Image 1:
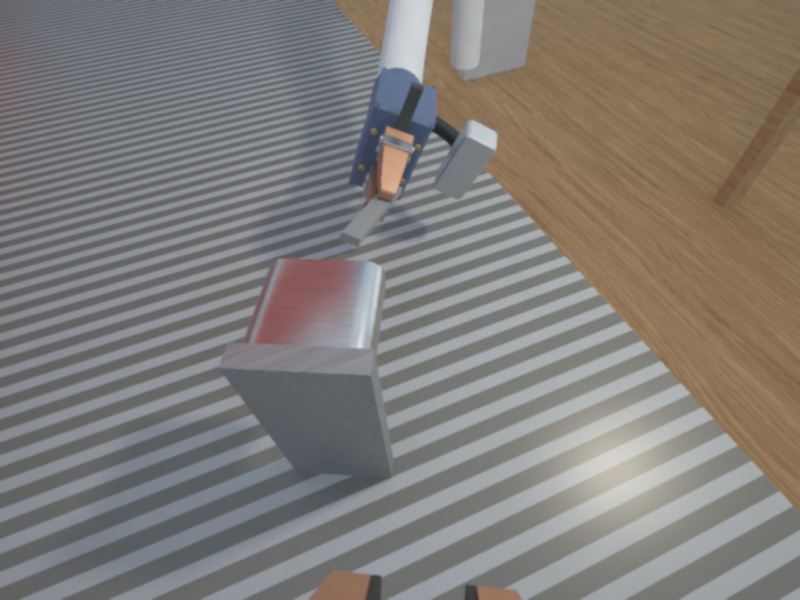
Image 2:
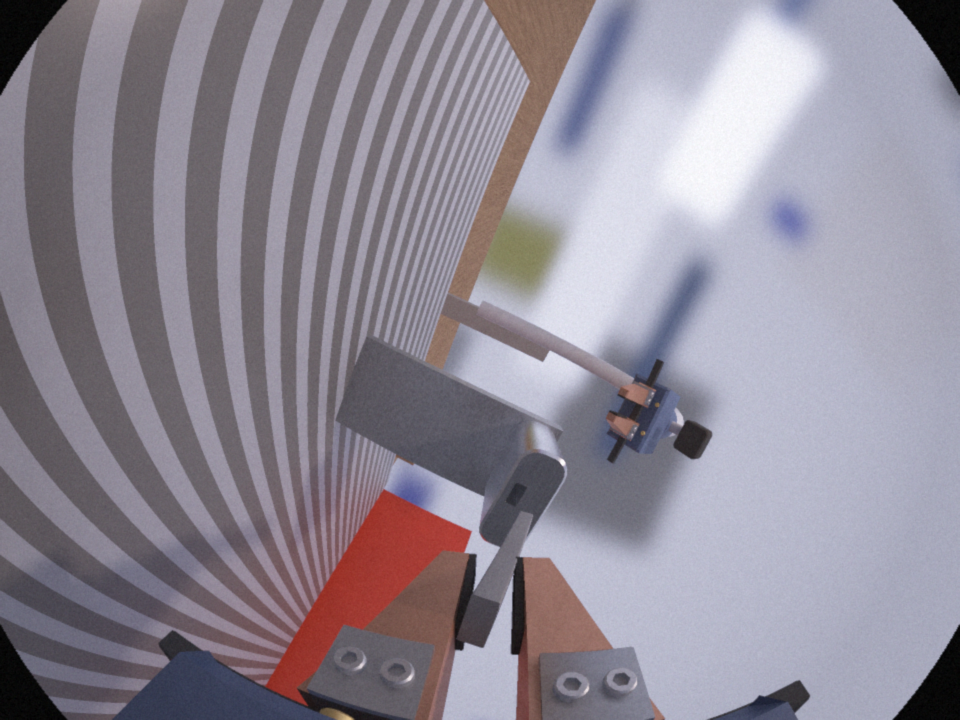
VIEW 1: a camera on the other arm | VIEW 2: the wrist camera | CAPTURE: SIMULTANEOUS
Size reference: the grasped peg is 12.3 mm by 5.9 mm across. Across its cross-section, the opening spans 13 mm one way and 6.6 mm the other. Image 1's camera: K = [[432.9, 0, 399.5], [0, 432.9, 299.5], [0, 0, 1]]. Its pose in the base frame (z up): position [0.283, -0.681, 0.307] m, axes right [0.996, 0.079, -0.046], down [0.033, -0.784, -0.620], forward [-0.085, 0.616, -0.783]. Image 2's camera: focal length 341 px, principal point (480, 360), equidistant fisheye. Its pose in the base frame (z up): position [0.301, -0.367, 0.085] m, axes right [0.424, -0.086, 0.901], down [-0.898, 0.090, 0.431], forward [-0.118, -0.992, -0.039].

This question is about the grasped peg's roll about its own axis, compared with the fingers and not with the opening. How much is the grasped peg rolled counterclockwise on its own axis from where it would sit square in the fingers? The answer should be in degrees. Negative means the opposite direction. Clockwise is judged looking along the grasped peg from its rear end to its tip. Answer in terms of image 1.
-11

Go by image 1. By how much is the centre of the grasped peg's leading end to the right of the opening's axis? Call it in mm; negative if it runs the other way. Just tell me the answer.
1.9

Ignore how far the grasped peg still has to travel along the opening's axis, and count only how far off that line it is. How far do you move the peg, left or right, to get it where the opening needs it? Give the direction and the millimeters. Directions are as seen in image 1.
1.9 mm left

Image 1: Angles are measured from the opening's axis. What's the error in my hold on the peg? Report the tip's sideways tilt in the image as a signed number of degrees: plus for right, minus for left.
-17°

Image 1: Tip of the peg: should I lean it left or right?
Right.

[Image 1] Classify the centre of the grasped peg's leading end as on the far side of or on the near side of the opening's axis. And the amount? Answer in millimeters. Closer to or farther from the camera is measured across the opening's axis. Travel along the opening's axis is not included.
near side, 2.3 mm

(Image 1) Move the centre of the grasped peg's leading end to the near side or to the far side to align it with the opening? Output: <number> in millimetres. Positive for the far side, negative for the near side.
2.3

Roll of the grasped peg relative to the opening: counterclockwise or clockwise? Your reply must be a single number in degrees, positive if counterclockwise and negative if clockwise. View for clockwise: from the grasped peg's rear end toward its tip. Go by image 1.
13

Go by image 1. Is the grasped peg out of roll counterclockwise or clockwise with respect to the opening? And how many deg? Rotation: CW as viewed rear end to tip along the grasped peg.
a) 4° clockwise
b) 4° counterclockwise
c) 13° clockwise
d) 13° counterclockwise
d

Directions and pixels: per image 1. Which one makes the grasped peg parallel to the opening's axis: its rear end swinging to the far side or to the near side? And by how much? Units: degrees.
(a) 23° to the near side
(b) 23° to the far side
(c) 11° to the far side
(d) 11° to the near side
d

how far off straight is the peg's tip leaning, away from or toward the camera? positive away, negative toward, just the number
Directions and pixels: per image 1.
-11°

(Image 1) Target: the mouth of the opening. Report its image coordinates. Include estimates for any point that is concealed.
(337, 281)

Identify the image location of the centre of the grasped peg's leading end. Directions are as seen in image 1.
(349, 239)

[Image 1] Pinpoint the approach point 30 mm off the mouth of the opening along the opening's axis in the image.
(345, 244)

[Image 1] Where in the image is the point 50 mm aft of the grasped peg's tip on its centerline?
(378, 206)

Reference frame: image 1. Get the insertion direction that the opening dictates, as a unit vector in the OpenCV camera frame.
[-0.08, 0.78, -0.62]

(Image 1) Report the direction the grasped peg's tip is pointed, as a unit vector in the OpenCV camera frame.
[-0.31, 0.57, -0.76]

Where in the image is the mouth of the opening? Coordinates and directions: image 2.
(516, 494)

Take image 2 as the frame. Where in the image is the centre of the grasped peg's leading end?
(522, 525)

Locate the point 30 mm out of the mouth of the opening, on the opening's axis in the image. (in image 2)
(516, 525)

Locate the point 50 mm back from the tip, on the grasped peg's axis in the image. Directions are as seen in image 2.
(504, 566)

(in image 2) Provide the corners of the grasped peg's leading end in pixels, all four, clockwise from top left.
(520, 510), (533, 514), (525, 540), (512, 536)

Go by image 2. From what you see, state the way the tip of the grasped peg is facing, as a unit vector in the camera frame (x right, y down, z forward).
[0.22, 0.23, 0.95]

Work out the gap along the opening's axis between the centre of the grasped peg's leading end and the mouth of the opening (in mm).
32.1 mm

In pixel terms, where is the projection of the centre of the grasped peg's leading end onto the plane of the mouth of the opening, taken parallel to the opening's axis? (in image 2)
(521, 492)

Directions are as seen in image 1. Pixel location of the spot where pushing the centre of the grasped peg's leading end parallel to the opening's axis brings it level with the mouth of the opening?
(341, 279)

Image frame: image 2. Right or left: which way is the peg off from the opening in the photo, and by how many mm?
Right, 2.7 mm

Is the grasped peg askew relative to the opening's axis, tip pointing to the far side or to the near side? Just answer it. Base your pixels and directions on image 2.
far side

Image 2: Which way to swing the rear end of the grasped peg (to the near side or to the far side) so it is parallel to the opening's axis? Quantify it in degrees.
far side, 19°
